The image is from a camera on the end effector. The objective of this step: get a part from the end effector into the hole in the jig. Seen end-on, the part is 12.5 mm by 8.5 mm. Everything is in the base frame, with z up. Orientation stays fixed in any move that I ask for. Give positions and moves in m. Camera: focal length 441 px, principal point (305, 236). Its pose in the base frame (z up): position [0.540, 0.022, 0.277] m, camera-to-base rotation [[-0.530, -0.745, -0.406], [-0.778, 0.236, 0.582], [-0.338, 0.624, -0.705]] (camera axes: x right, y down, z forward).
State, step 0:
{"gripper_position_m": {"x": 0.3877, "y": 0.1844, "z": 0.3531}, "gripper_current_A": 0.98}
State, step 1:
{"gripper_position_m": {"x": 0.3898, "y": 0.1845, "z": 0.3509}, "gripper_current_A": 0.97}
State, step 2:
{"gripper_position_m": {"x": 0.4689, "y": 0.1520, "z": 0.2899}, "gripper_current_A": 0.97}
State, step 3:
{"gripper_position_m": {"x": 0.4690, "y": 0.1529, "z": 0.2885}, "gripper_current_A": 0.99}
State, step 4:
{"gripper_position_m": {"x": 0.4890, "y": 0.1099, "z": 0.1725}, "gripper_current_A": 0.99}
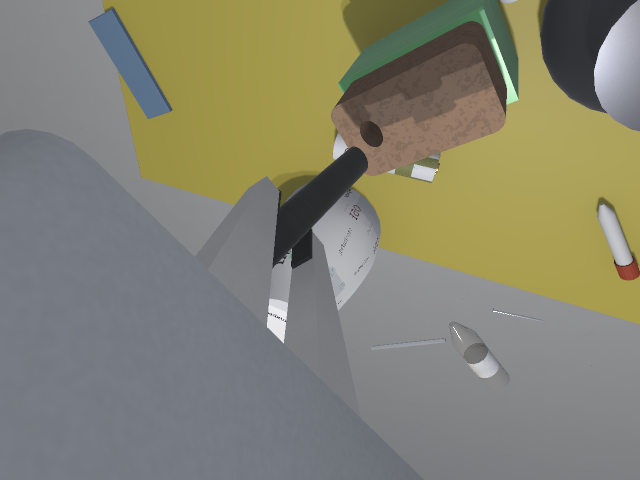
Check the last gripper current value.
0.99 A
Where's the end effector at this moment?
{"x": 0.4890, "y": 0.1099, "z": 0.1725}
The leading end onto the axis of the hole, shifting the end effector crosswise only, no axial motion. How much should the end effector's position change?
{"x": -0.0006, "y": 0.0004, "z": 0.0000}
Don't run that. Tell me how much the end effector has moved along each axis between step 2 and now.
{"x": 0.0201, "y": -0.0421, "z": -0.1174}
